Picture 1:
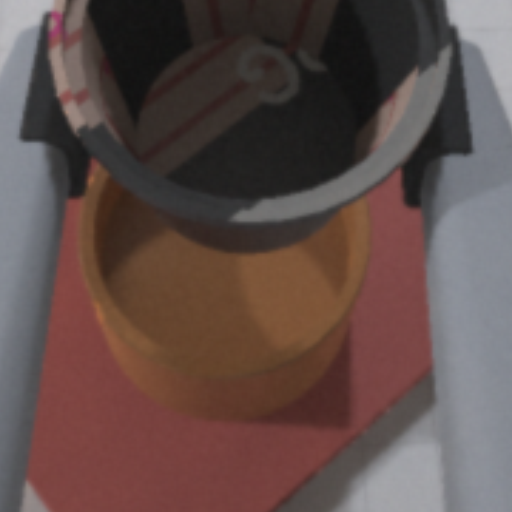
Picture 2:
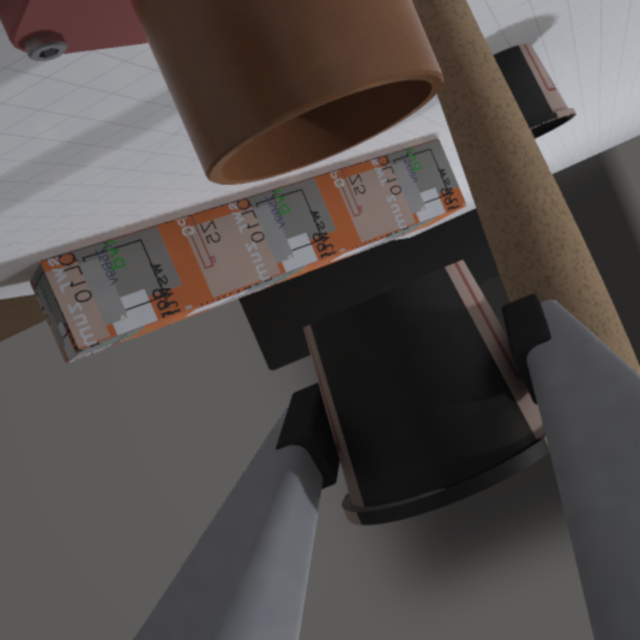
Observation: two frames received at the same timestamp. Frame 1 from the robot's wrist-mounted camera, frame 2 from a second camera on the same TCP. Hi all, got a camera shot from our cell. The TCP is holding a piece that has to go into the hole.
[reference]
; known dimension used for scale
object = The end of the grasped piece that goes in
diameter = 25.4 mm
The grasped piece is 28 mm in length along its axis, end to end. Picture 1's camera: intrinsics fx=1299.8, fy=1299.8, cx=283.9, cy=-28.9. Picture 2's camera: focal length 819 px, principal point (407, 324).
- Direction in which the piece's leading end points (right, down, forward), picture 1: [-0.04, 0.47, 0.88]
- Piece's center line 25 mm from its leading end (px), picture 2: (449, 449)
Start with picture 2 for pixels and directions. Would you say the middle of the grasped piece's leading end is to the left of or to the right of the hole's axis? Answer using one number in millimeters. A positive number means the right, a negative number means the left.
-1.7
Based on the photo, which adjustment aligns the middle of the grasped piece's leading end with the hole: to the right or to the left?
Right
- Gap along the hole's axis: 24.0 mm
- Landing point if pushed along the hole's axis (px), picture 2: (318, 142)
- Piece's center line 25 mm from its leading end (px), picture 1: (250, 40)
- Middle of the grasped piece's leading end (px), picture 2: (383, 293)
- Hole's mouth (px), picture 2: (327, 133)
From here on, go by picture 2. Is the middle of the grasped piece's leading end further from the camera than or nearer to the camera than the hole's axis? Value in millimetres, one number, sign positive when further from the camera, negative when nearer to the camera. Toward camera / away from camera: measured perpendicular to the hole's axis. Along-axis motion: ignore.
3.1
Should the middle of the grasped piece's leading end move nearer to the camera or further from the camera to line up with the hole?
Nearer
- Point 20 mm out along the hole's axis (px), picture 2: (383, 263)
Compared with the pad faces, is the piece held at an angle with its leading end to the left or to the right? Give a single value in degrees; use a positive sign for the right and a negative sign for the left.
0
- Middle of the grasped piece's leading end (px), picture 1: (246, 138)
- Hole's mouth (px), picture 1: (225, 227)
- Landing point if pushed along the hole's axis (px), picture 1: (244, 206)
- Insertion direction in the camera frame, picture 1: [-0.04, 0.47, 0.88]
